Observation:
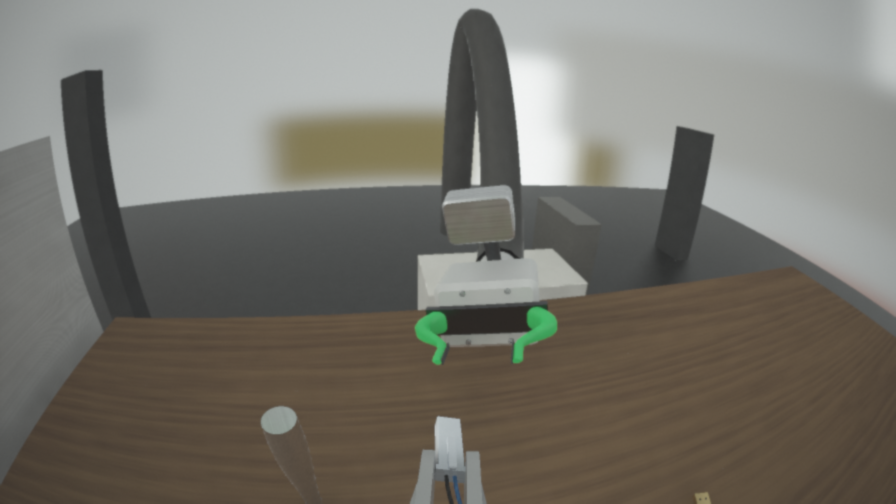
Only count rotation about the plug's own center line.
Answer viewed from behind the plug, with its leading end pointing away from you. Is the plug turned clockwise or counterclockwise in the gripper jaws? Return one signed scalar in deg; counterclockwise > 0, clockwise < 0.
-10

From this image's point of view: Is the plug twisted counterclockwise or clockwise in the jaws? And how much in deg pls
10° clockwise

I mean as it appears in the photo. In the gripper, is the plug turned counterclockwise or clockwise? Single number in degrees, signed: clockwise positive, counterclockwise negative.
10
